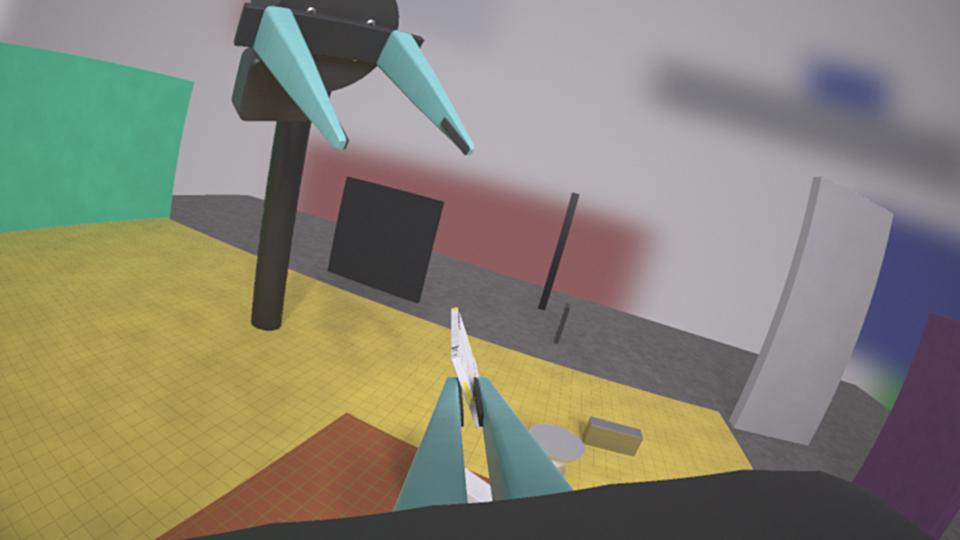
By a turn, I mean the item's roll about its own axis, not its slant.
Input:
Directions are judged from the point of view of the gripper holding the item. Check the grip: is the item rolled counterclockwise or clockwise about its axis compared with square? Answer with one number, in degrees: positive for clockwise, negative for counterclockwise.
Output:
-18

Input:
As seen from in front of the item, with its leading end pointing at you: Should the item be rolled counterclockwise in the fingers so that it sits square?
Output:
yes
